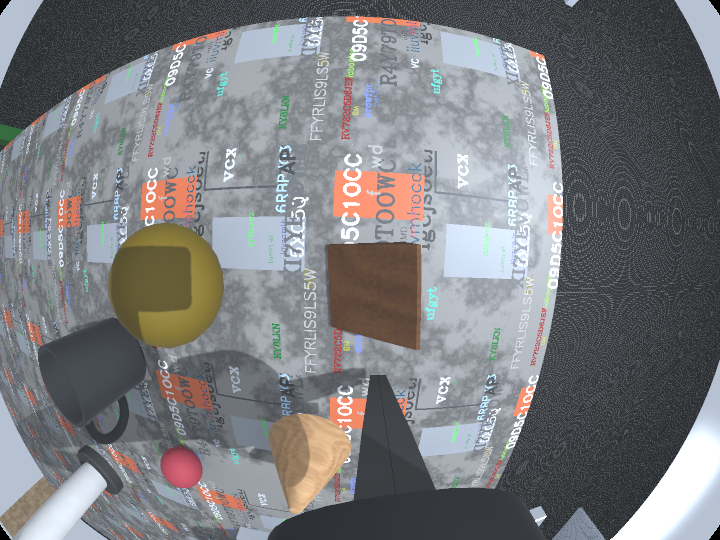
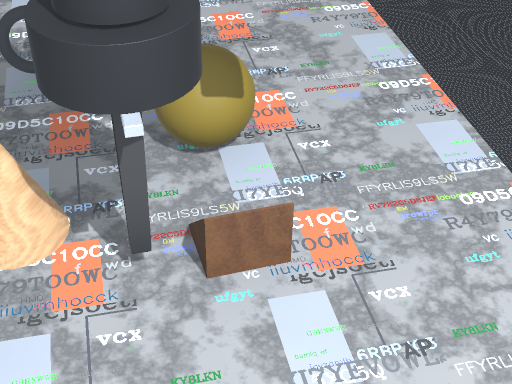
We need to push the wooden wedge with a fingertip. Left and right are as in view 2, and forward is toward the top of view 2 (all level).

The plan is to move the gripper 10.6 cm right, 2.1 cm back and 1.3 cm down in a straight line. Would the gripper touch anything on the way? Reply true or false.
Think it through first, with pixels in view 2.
Path of the gripper's tip: [140, 248] to [321, 290]
Height above the table: 1.6 cm to 0.3 cm
After 3.3 cm, a finger hits the wooden wedge at [200, 219].
Answer: true
